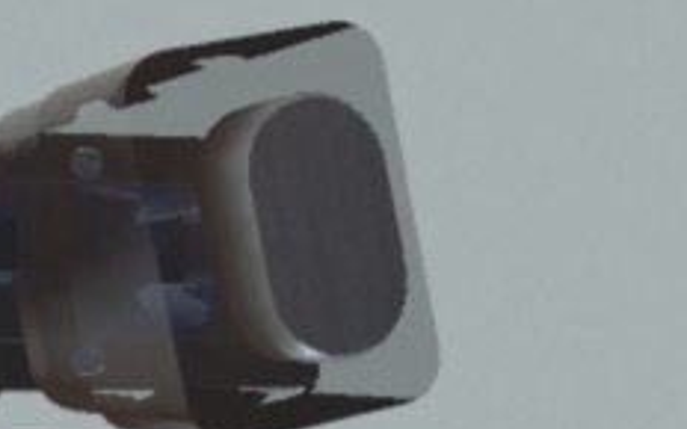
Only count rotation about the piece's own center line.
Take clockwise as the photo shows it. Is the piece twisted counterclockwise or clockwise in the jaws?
Counterclockwise

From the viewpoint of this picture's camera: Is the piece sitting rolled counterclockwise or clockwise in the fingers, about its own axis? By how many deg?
12° counterclockwise

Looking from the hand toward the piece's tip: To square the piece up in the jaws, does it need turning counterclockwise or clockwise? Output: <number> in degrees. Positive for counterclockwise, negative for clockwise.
12
